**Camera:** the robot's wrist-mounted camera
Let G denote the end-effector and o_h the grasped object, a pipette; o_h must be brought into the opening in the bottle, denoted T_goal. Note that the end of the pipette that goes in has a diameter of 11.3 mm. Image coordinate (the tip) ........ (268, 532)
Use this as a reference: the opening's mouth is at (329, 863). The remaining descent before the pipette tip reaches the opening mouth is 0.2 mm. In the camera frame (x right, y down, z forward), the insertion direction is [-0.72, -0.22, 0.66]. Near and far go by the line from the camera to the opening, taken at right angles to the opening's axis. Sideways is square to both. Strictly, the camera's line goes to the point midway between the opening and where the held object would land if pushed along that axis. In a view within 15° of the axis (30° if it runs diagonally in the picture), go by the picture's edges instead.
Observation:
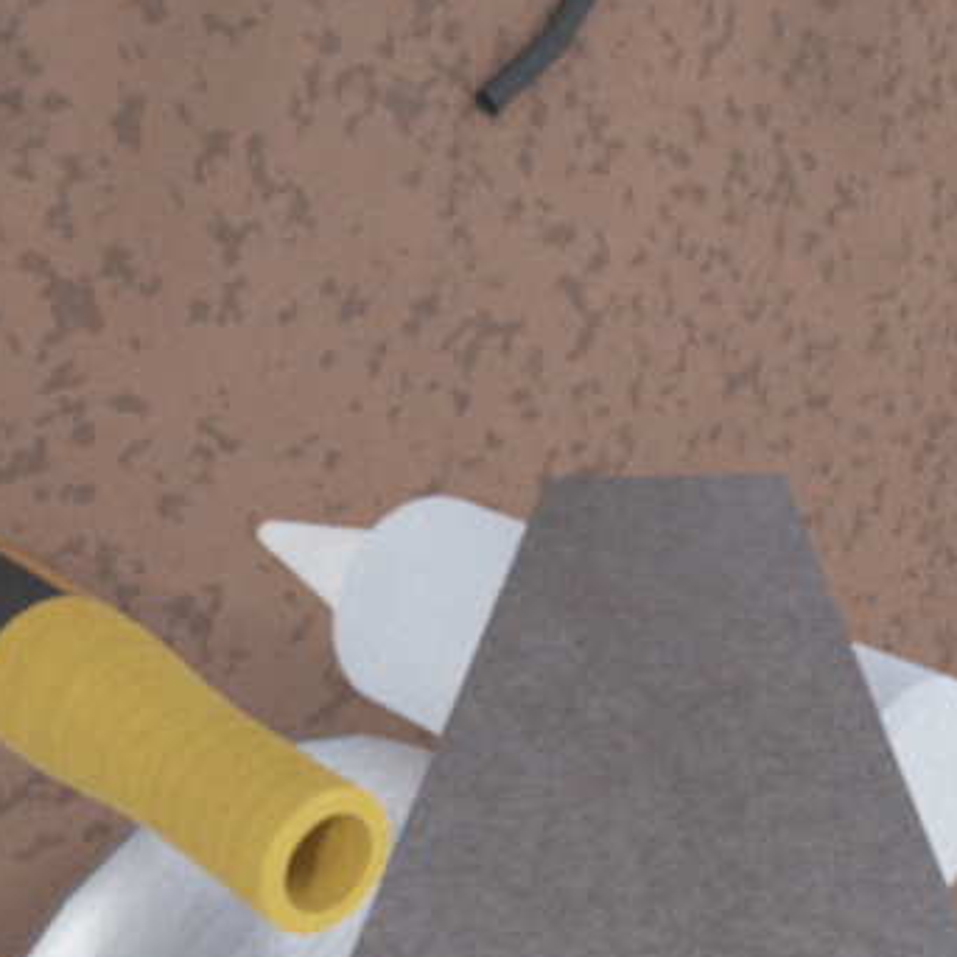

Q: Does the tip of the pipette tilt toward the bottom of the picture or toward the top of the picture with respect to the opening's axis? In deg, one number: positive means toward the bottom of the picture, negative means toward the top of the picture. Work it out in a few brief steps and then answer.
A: Tip at (268, 532)
30 mm back along its center line: (460, 617)
If it were straight, that would be at (461, 621)
The difference has a component of 2.2 px toward the top of the picture
At about 11.6 px/mm, that's 2.2 / 11.6 = 0.2 mm
Its back end leans asin(0.2 / 30) = 0° that way
Answer: 0
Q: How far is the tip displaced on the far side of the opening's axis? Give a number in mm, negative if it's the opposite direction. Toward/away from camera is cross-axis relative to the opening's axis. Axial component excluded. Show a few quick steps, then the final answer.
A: Tip at (268, 532), opening at (329, 863)
Gap along the axis ≈ 0.2 mm
Pushed straight in, it lands at (268, 531)
Its miss has a component of 227.0 px to the near side
Scale that way ≈ 7.1 px/mm
Offset = 227.0 / 7.1 = 32.0 mm
Answer: -32.0
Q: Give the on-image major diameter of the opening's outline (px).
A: 112 px
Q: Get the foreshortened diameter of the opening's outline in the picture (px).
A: 74 px
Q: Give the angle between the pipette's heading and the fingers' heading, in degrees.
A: 48°
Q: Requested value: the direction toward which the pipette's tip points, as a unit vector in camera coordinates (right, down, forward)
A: [-0.72, -0.21, 0.67]
